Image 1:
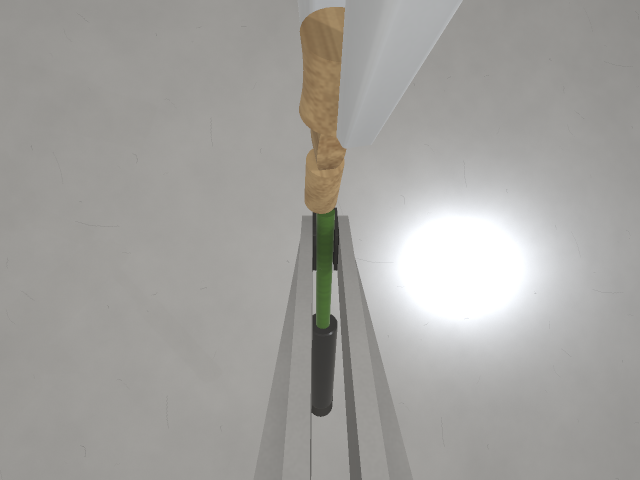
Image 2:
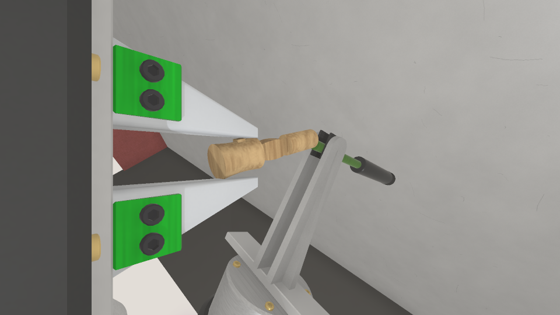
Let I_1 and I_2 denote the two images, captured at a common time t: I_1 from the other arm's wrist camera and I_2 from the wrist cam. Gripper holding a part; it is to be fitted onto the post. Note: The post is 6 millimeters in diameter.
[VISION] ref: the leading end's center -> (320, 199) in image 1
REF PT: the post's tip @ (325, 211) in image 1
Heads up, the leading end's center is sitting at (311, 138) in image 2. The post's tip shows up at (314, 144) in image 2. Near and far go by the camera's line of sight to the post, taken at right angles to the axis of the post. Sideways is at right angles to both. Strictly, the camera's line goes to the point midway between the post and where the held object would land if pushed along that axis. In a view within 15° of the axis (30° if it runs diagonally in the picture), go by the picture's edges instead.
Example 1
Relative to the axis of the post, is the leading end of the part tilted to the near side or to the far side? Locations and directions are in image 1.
far side

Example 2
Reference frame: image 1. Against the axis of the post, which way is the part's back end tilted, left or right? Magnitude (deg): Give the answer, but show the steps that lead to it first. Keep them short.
Leading end at (320, 199)
50 mm back along its center line: (335, 72)
If it were straight, that would be at (323, 24)
The difference has a component of 13.2 px right
At about 4.54 px/mm, that's 13.2 / 4.54 = 2.9 mm
Its back end leans asin(2.9 / 50) = 3° that way, so its leading end points left
=> right, 3 degrees

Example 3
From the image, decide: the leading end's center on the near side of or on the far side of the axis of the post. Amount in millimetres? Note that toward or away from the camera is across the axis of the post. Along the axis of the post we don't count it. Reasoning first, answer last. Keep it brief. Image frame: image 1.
Image 1: leading end at (320, 199), post at (325, 211)
Image 2: leading end at (311, 138), post at (314, 144)
Let g be the gap along the axis, d the offset away from image 1's camera, and s the offset to the right in image 1
s ≈ -1.8 mm
In image 1 it looks 3.8 mm out along the axis: 0.81 g + 0.58 d + 0.01 s = 3.8
In image 2 it looks -2.3 mm across the axis (down is positive): -1.0 d - 0.05 s = -2.3
Solving: g = 3.0 mm, d = 2.4 mm
=> far side, 2.4 mm
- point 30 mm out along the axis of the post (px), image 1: (328, 122)
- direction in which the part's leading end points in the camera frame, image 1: [-0.06, 0.41, 0.91]
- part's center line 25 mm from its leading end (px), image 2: (278, 146)
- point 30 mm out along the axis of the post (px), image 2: (279, 128)
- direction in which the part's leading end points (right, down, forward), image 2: [0.73, -0.22, 0.65]
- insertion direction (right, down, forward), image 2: [0.67, 0.21, 0.71]
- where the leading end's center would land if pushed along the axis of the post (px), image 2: (314, 139)
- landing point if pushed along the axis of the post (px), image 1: (320, 207)

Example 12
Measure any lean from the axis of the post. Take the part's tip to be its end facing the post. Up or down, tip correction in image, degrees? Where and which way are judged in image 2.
Down 25°

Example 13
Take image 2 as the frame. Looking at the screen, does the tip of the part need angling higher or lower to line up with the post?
Lower
